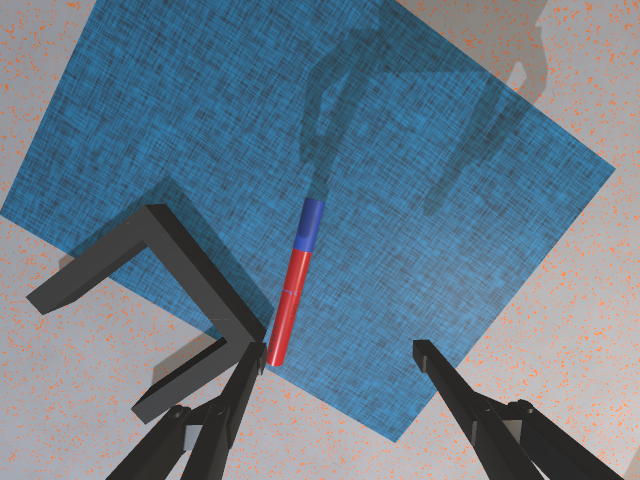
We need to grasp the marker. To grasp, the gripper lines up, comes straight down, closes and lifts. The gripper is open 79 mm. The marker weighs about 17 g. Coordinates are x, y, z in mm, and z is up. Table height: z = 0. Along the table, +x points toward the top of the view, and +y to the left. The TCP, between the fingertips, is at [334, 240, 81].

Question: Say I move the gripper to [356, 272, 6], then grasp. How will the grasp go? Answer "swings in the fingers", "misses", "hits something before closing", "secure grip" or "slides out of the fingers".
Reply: secure grip

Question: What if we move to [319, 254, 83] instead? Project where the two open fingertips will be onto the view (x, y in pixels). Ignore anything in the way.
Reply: [240, 377] and [384, 375]

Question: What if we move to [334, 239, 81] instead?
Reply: [268, 350] and [413, 348]

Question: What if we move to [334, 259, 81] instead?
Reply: [230, 350] and [375, 348]
